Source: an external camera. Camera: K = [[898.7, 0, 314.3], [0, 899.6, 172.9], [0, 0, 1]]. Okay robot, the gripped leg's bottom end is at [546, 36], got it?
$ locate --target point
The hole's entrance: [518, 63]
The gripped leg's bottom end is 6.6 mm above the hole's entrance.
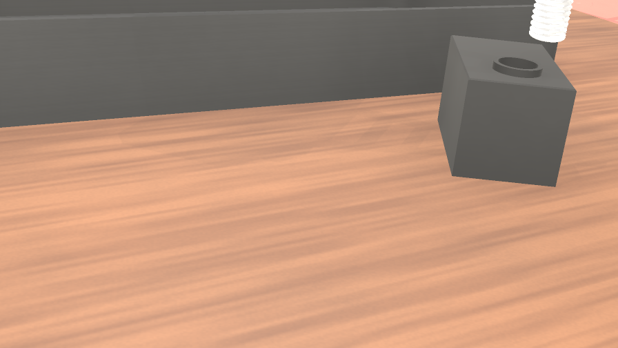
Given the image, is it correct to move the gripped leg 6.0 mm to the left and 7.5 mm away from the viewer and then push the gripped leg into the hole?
No. That move goes the wrong way. Swing the gripped leg's tail end 6.7° away from the viewer, pivoting on its lower end. Move the gripped leg 6.0 mm to the left and 7.5 mm toward the viewer. Then slide it straight in.
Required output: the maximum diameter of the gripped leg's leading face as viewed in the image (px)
36
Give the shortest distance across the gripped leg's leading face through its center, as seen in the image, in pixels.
12
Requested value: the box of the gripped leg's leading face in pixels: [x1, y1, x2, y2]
[528, 29, 564, 42]
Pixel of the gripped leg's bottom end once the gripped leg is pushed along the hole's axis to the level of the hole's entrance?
[541, 59]
